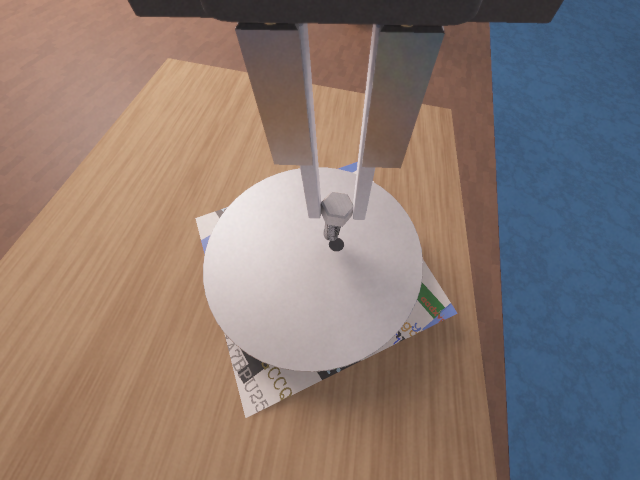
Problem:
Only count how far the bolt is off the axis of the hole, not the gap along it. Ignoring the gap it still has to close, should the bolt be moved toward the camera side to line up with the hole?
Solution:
Yes
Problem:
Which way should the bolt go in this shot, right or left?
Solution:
It should go right.
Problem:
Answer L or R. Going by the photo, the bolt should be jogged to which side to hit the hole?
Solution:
R
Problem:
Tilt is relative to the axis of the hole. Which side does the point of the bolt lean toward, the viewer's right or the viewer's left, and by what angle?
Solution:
The viewer's left, 7°
